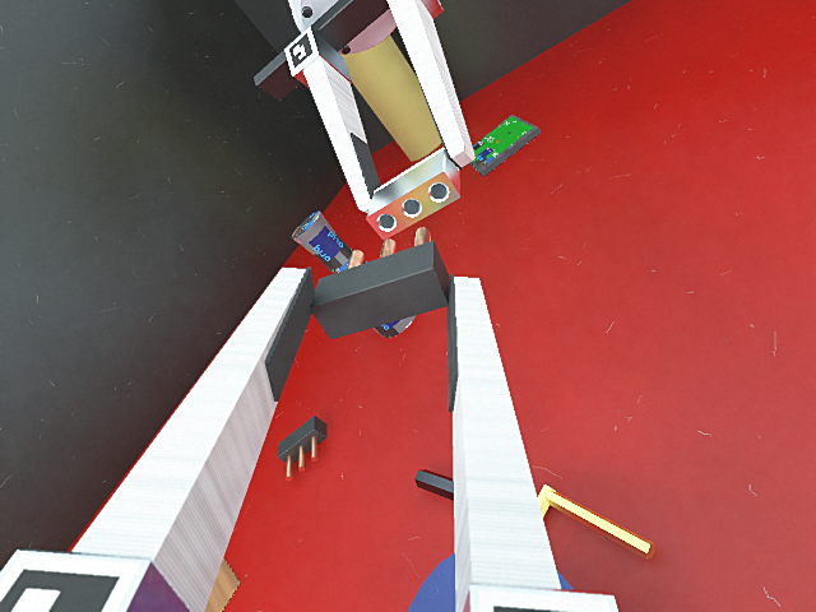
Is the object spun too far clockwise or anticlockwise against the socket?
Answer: clockwise
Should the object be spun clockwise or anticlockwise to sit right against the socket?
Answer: anticlockwise
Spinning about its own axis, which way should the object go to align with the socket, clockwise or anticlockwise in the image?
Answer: It should go anticlockwise.
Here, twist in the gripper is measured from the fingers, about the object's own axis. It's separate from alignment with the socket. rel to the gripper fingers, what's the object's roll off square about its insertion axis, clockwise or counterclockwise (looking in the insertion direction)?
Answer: counterclockwise
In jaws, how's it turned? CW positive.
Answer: -24°
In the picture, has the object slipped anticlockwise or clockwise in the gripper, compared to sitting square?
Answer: anticlockwise
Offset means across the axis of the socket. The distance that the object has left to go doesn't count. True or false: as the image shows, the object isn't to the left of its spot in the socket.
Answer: False
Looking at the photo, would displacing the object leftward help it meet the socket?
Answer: No
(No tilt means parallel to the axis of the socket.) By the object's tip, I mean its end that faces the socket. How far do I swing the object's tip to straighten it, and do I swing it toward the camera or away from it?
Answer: 4°, toward the camera
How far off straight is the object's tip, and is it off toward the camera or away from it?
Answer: 4°, away from the camera
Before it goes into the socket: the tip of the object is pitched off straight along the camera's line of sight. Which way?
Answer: Away from the lens
